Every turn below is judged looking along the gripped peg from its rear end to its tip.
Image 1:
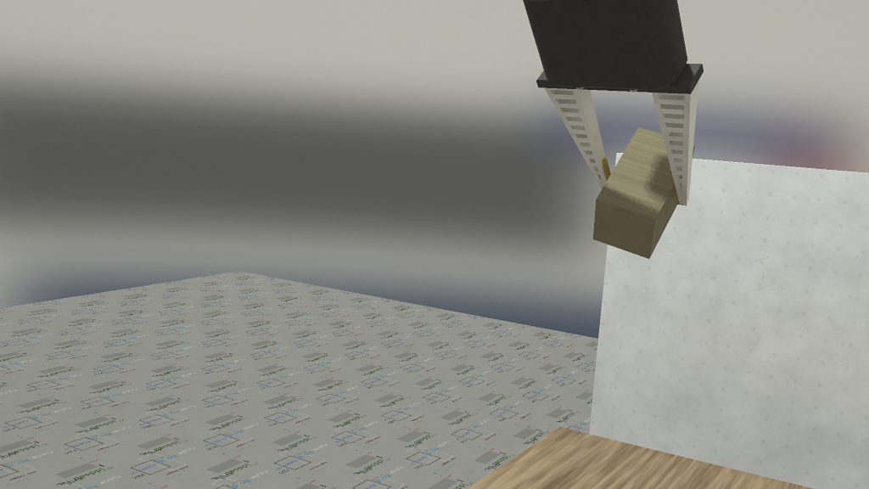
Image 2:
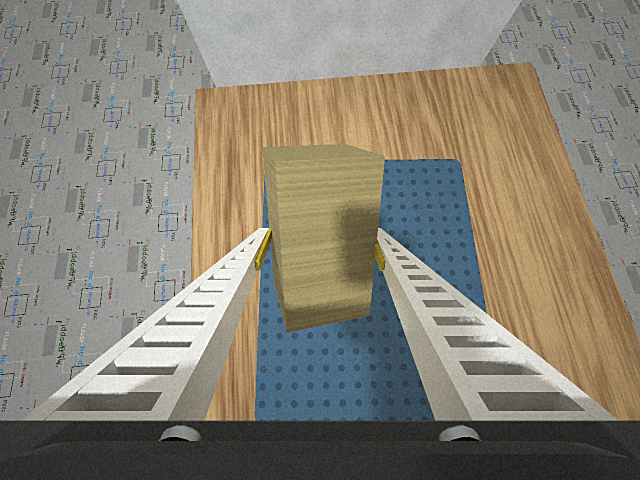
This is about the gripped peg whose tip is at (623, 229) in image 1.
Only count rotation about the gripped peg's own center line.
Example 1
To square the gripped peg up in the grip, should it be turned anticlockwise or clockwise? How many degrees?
17° clockwise

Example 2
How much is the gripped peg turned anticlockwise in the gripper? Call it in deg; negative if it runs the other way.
+17

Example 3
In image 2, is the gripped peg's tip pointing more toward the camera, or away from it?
away
